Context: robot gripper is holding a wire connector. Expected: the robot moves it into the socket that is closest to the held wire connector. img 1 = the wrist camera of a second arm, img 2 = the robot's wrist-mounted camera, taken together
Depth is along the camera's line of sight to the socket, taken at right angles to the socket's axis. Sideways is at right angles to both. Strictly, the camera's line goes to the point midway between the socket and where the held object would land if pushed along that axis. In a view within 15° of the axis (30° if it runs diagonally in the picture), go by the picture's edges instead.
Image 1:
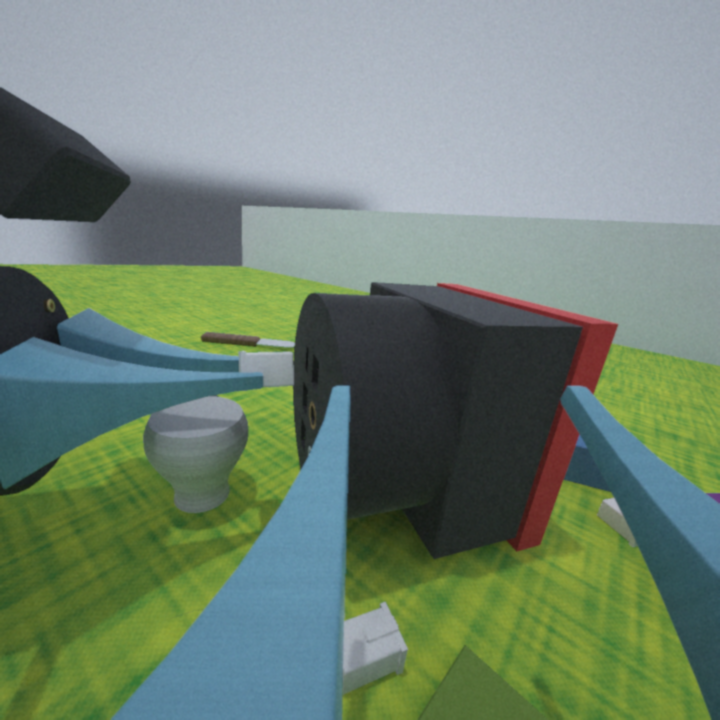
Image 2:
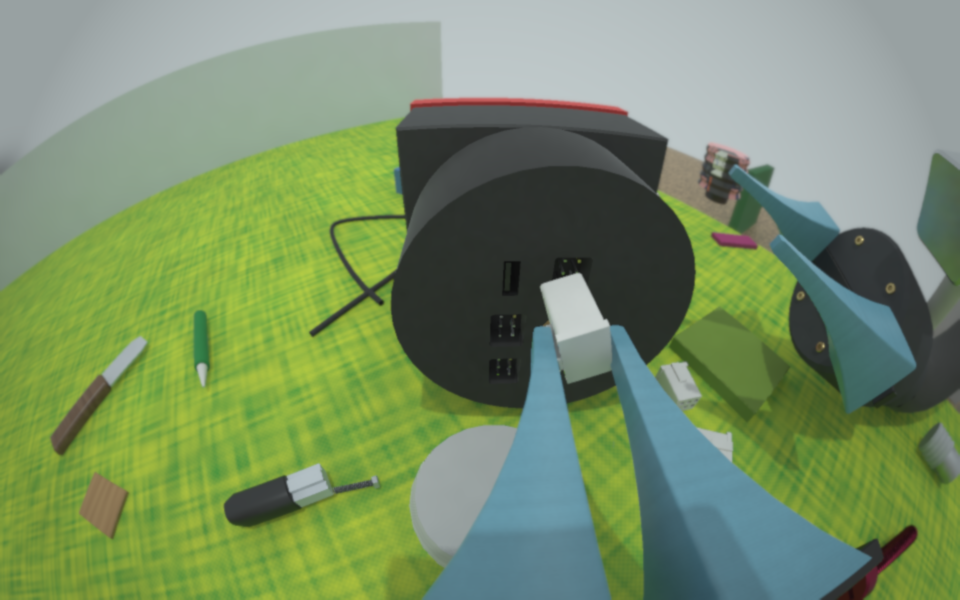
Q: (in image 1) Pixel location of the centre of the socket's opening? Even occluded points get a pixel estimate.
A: [315, 373]
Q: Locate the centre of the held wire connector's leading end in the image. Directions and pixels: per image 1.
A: [290, 368]
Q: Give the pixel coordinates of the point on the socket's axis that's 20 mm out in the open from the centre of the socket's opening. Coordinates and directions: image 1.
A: [267, 374]
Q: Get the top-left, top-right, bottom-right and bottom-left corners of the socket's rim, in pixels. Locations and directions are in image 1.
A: [313, 353], [319, 361], [317, 393], [311, 383]
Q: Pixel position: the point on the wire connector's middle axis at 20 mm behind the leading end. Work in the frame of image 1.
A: [241, 370]
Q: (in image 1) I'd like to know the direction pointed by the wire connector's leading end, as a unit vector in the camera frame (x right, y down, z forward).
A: [0.92, -0.03, 0.40]
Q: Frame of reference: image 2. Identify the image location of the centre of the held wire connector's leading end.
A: [564, 298]
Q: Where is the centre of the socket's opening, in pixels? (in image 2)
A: [570, 278]
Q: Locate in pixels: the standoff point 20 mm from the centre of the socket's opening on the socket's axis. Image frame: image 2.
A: [588, 326]
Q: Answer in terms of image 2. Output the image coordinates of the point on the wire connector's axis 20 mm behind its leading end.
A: [586, 354]
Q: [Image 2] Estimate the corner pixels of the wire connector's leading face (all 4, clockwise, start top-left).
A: [539, 284], [580, 271], [587, 311], [549, 322]
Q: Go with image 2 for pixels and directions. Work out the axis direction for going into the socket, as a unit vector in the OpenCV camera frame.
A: [-0.03, -0.64, 0.77]
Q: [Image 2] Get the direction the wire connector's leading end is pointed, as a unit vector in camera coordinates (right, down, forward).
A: [-0.08, -0.63, 0.77]
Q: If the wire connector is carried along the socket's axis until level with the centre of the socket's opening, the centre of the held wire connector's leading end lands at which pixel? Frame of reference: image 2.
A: [557, 276]
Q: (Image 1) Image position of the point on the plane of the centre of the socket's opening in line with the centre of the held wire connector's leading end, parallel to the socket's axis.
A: [313, 367]
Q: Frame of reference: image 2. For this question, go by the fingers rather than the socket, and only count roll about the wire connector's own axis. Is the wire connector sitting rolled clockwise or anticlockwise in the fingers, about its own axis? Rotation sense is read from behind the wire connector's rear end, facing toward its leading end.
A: anticlockwise
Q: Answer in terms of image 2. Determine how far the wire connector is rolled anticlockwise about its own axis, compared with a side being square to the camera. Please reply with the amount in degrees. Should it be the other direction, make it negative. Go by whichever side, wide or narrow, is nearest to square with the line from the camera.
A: -7.4
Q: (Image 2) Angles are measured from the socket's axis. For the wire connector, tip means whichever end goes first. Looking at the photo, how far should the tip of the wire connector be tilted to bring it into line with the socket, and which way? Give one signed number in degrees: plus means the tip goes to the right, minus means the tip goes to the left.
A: 2.8°
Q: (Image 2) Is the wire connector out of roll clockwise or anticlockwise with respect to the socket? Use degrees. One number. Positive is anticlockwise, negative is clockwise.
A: +18.1
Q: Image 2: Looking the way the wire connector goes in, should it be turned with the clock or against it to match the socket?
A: With it
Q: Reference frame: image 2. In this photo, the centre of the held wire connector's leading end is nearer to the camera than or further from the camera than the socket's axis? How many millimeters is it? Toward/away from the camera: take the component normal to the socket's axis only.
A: nearer, 2 mm
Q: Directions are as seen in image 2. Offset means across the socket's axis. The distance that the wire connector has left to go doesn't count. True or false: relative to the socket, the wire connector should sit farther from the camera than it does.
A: True
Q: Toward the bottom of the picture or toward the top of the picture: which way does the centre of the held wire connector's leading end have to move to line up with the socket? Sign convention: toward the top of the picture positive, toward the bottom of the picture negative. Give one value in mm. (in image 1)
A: -2
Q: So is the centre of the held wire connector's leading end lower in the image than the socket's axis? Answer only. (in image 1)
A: no
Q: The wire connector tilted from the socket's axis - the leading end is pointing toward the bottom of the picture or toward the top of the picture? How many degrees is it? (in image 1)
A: up, 0.4°
